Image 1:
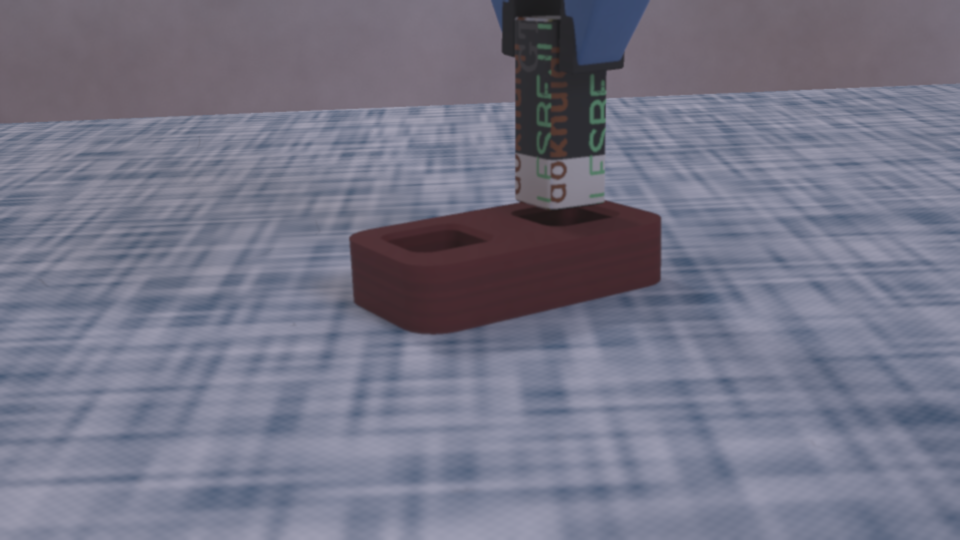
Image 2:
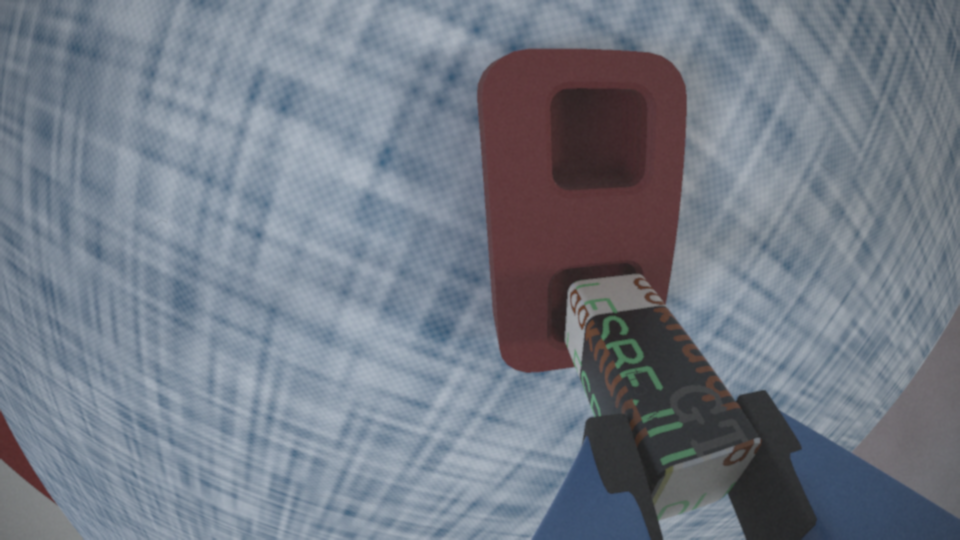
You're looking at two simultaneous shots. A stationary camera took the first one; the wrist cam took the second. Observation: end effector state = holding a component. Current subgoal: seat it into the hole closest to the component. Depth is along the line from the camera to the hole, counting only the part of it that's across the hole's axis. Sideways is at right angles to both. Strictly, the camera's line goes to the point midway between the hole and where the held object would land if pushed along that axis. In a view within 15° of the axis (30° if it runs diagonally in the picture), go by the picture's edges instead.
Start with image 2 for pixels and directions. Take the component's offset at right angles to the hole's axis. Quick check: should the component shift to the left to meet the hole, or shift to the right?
It should shift to the left.
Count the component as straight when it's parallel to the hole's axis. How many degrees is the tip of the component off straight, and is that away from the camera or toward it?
2°, toward the camera
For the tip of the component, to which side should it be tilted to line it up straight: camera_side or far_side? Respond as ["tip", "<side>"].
["tip", "far_side"]
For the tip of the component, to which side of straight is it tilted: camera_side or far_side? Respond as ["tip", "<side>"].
["tip", "camera_side"]
